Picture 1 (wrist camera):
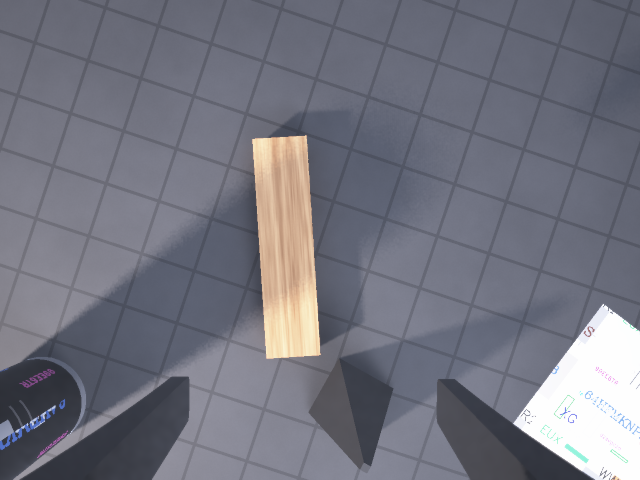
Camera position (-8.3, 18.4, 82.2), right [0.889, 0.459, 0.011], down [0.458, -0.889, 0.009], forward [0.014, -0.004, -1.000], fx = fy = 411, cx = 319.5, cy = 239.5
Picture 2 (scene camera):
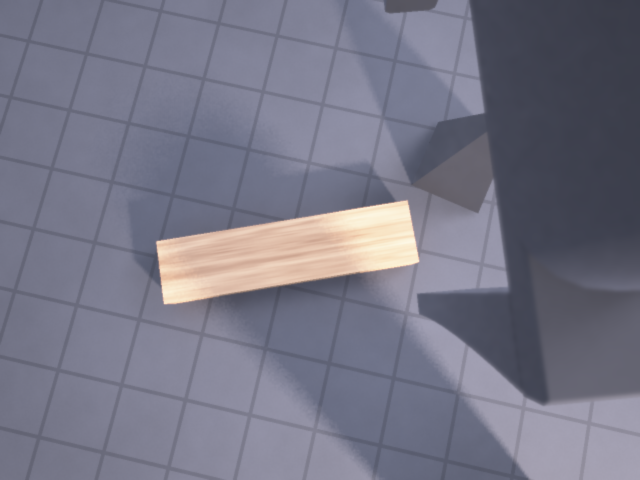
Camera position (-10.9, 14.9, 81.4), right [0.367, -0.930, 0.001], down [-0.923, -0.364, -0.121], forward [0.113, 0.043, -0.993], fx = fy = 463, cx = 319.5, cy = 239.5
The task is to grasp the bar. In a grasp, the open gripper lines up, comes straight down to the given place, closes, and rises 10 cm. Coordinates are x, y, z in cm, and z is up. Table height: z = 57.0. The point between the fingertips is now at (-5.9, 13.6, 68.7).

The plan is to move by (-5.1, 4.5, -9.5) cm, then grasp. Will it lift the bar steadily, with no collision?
No

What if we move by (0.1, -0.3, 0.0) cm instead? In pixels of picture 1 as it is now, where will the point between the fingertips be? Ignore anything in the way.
(310, 408)

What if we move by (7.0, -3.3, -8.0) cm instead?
(403, 453)

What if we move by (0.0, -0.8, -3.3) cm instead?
(304, 384)

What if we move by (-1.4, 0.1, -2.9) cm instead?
(283, 351)
